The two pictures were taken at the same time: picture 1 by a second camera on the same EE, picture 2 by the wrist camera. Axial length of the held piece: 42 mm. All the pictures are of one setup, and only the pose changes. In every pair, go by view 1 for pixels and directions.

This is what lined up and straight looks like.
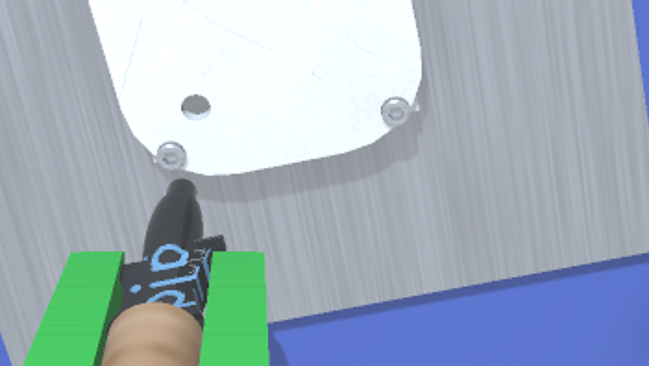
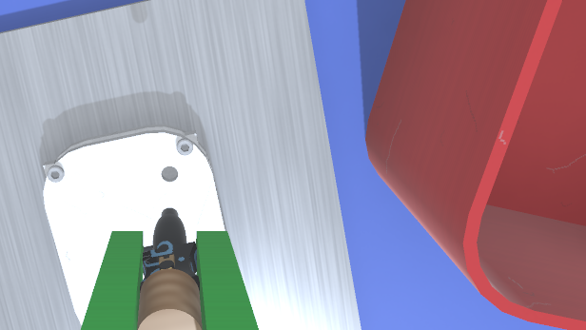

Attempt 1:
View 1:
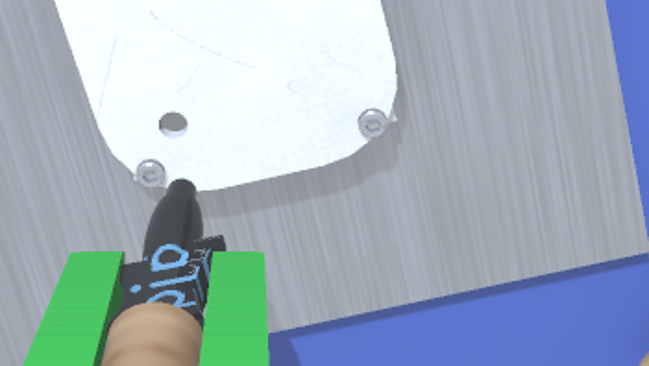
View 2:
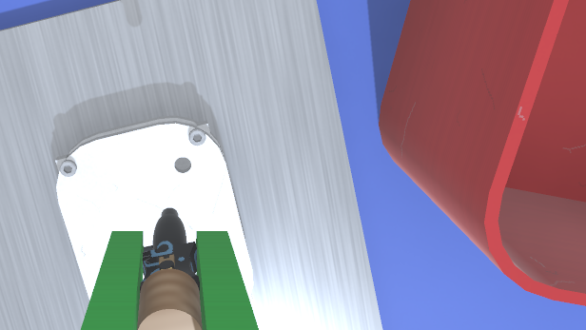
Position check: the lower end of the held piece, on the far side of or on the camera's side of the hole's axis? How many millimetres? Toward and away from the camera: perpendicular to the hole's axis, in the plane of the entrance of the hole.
Camera's side, 3 mm

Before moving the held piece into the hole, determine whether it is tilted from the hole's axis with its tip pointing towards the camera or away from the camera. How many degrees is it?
0 degrees
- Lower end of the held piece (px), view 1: [182, 190]
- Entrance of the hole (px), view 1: [173, 125]
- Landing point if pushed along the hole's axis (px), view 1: [195, 109]

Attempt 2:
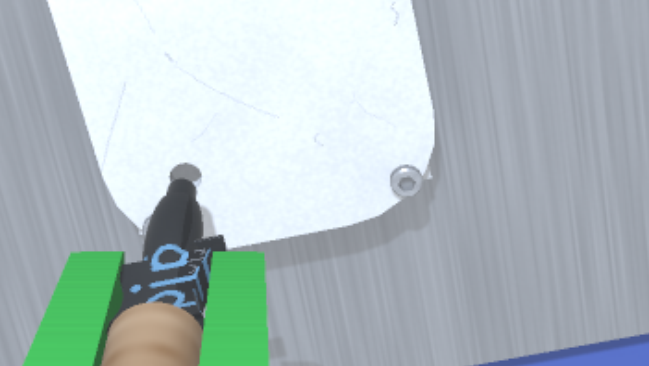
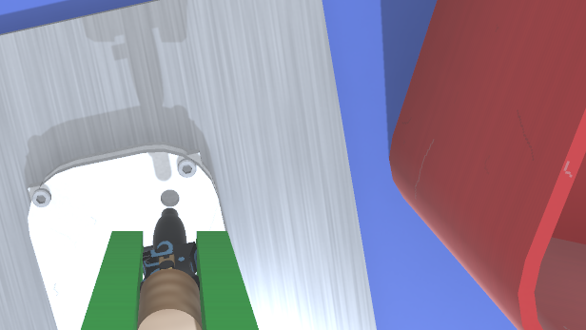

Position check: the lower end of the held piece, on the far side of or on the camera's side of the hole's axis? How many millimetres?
Camera's side, 1 mm

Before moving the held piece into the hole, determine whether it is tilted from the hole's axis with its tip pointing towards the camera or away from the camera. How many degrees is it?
0 degrees
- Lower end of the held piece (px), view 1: [182, 190]
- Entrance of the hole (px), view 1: [185, 177]
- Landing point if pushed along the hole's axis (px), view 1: [185, 168]

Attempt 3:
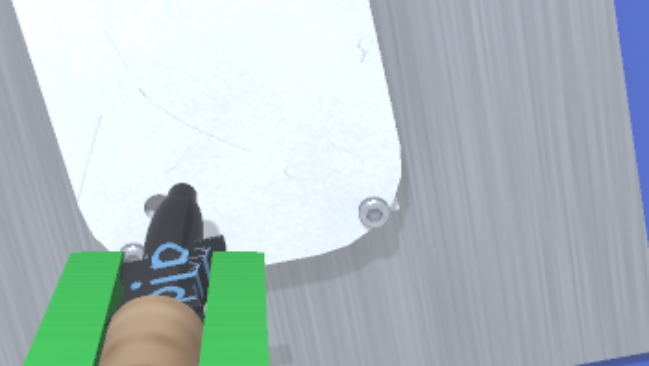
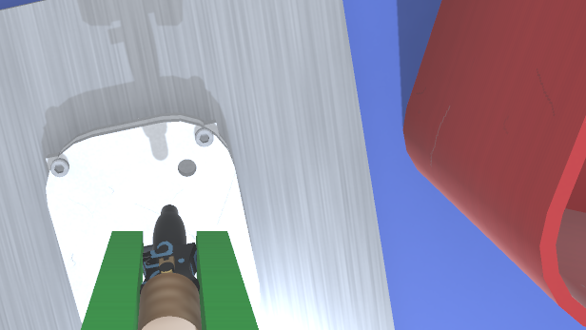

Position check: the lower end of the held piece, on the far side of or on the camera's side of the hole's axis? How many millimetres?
Camera's side, 8 mm

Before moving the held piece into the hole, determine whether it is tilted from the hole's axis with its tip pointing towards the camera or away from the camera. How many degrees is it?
Away, 3 degrees
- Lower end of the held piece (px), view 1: [182, 195]
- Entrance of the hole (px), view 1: [159, 208]
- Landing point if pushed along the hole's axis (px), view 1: [187, 163]

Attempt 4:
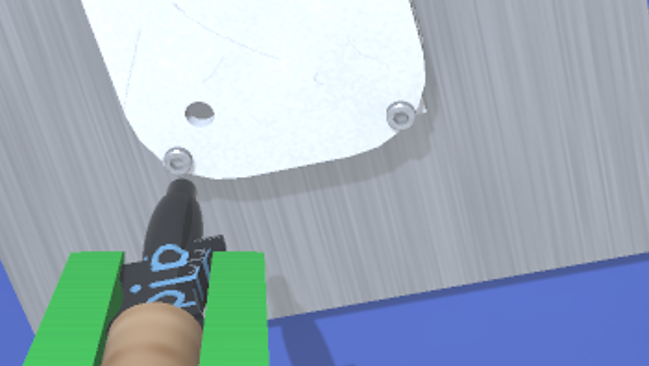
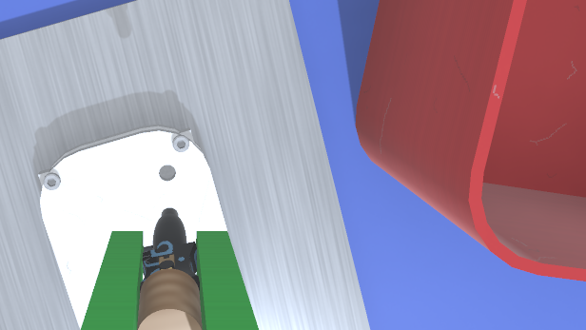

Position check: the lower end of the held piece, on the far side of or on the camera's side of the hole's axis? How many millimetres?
Camera's side, 2 mm

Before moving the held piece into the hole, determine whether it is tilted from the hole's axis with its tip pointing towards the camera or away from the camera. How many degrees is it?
Away, 5 degrees
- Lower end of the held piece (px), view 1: [182, 190]
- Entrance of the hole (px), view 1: [199, 114]
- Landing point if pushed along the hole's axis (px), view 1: [205, 101]
